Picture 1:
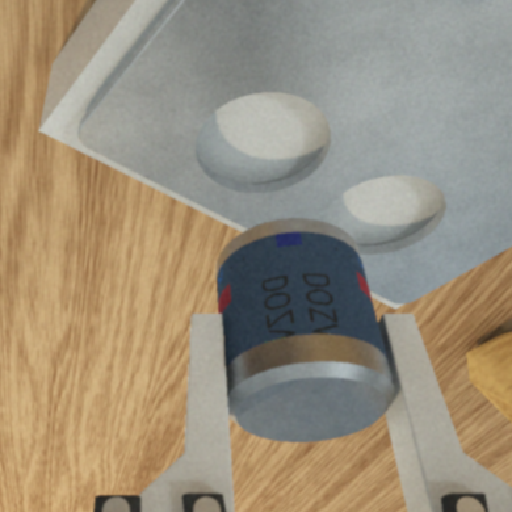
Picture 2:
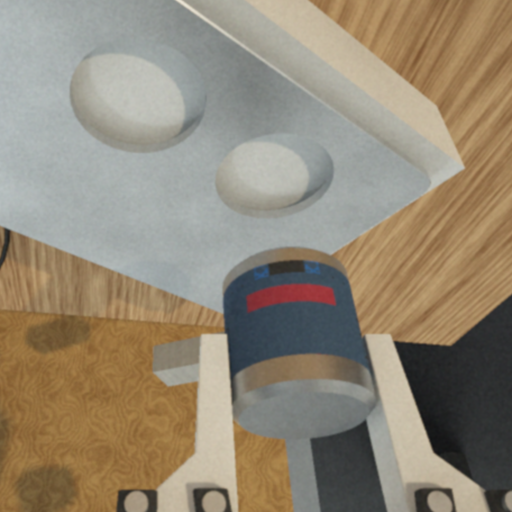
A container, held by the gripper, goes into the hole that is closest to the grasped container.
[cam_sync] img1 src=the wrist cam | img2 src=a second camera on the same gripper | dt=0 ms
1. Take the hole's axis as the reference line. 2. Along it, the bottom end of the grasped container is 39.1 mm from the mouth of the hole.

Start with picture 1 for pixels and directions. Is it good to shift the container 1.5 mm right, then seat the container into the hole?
No. That move goes the wrong way. Move the container 1.5 mm left. Then guide it straight in.
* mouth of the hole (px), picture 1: [262, 146]
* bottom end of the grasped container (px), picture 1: [285, 259]
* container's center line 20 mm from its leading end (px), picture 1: [297, 331]
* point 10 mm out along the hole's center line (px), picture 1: [266, 171]
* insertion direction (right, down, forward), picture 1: [0.00, -0.75, 0.66]
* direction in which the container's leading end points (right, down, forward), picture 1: [0.00, -0.75, 0.66]
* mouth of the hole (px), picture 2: [273, 179]
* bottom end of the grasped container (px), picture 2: [283, 279]
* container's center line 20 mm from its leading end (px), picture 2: [292, 345]
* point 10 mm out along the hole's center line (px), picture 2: [277, 202]
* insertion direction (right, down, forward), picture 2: [0.00, -0.80, 0.60]
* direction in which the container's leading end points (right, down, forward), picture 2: [0.00, -0.80, 0.60]
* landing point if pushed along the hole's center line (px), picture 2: [268, 178]
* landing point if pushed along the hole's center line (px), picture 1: [268, 148]
